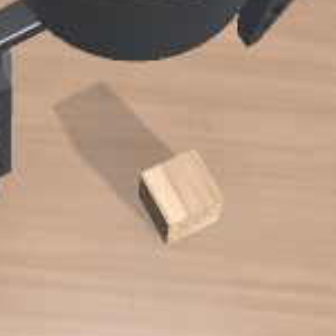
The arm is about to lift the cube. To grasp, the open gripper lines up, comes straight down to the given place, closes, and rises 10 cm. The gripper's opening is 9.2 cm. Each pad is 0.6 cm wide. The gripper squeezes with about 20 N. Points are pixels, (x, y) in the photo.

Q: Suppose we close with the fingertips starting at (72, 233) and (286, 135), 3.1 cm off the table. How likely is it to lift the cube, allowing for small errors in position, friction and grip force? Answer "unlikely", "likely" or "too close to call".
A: unlikely
